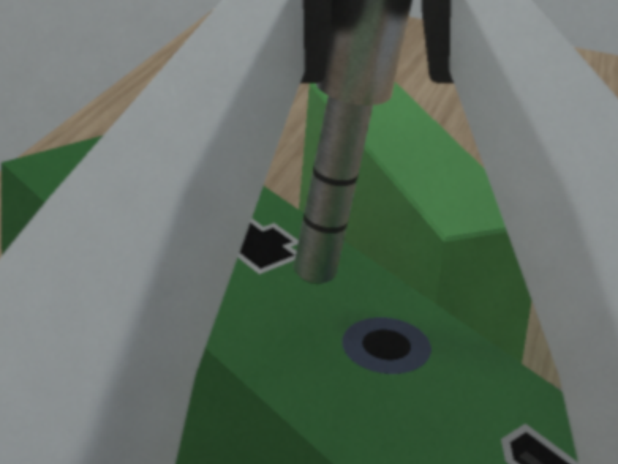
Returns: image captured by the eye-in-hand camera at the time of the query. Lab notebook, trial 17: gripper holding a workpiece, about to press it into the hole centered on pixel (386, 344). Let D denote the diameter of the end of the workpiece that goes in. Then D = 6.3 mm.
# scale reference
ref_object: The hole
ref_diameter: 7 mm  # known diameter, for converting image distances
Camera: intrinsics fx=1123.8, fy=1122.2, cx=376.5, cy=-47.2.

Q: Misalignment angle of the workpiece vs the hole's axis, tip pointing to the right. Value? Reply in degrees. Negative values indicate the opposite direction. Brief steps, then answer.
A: Tip at (313, 275)
30 mm back along its center line: (353, 87)
If it were straight, that would be at (331, 83)
The difference has a component of 22.5 px to the right
At about 7.36 px/mm, that's 22.5 / 7.36 = 3.1 mm
Its rear end leans asin(3.1 / 30) = 6° that way, so its tip points to the left
Final answer: -6

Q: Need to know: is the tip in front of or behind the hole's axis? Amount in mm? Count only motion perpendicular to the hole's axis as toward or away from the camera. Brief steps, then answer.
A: Tip at (313, 275), hole at (386, 344)
Gap along the axis ≈ 6.8 mm
Pushed straight in, it lands at (310, 315)
Its miss has a component of 21.1 px away from the viewer
Scale that way ≈ 4.28 px/mm
Offset = 21.1 / 4.28 = 4.9 mm
Final answer: 4.9 mm behind

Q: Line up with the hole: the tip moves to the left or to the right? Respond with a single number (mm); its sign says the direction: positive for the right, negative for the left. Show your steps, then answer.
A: Tip at (313, 275), hole at (386, 344)
Gap along the axis ≈ 6.8 mm
Pushed straight in, it lands at (310, 315)
Its miss has a component of 79.0 px to the left
Scale that way ≈ 6.98 px/mm
Offset = 79.0 / 6.98 = 11.3 mm
Final answer: 11.3
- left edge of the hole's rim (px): (362, 342)
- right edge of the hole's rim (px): (411, 347)
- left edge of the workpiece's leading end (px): (298, 272)
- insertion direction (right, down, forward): [-0.09, 0.95, 0.29]
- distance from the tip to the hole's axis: 12.3 mm
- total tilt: 6°
